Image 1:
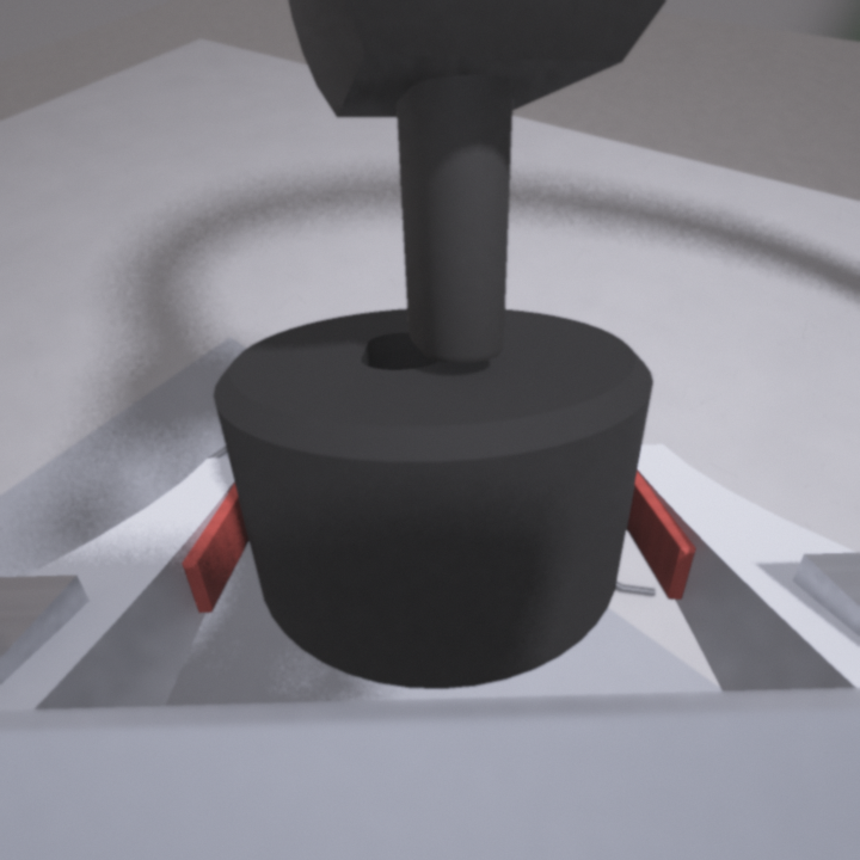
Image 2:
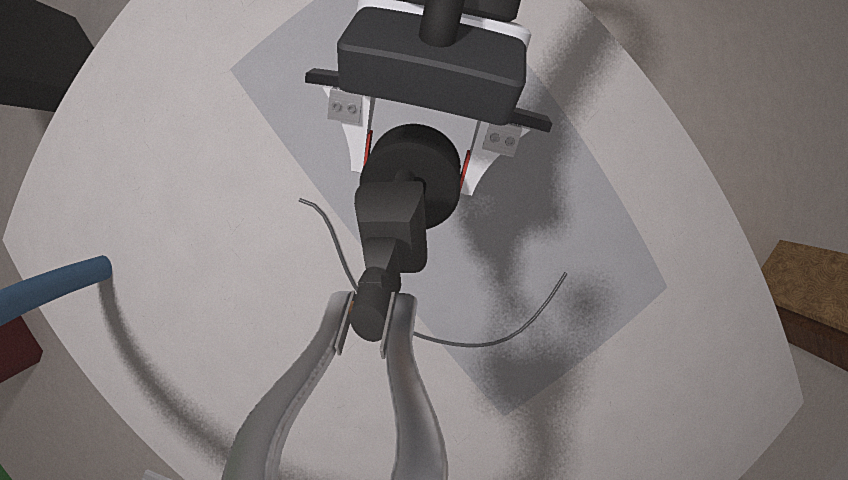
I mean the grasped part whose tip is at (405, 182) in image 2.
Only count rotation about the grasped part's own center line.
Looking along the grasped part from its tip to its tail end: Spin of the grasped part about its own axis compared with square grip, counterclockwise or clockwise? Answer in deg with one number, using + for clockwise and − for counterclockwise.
0
